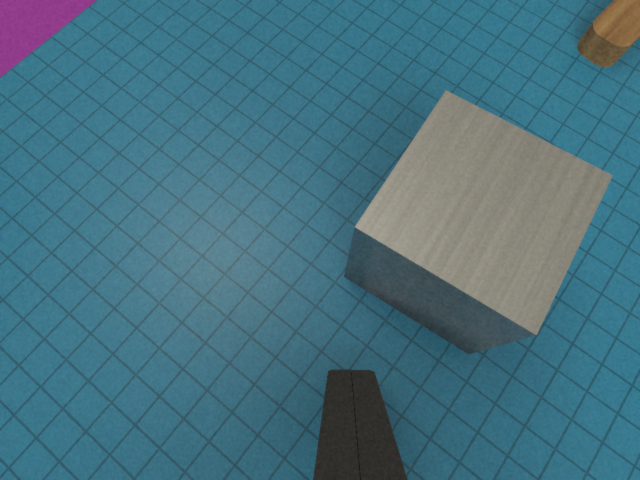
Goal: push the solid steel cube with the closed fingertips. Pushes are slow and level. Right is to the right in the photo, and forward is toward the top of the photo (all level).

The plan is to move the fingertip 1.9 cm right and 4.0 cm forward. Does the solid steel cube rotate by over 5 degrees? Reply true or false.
true
